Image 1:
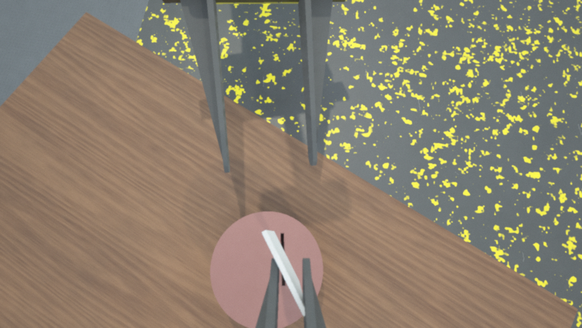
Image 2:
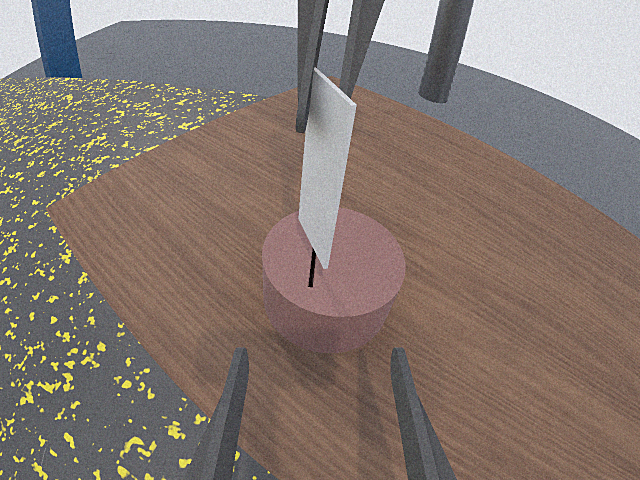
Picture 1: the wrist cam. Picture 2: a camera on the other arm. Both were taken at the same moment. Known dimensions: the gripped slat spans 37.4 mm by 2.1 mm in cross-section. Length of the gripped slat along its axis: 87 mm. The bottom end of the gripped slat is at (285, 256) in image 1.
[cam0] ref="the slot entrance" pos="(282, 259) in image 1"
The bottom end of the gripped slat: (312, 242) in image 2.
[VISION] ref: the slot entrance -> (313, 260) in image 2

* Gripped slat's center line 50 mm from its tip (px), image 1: (284, 263)
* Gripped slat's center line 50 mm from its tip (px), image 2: (321, 163)
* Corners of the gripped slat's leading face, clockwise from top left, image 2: (298, 219), (301, 218), (327, 268), (323, 269)
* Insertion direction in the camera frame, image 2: [-0.11, 0.69, 0.72]
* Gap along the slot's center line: 17.7 mm
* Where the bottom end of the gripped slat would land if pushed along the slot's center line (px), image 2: (309, 263)
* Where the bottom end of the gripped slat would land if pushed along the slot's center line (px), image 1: (285, 254)

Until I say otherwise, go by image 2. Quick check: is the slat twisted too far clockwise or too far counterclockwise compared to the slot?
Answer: counterclockwise

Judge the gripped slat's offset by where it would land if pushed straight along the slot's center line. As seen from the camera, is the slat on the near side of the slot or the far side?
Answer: near

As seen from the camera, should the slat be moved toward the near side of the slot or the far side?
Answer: far

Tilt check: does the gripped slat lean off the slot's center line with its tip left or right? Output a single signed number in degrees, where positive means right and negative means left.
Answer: 0

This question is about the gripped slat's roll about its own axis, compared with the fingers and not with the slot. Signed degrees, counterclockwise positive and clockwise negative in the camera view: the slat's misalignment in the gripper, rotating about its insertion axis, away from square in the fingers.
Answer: 28°

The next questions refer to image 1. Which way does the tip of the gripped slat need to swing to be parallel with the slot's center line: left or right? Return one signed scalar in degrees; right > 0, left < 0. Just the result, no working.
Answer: 0

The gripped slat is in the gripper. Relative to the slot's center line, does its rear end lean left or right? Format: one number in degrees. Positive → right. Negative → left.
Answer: 0

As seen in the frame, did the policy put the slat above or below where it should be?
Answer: Above
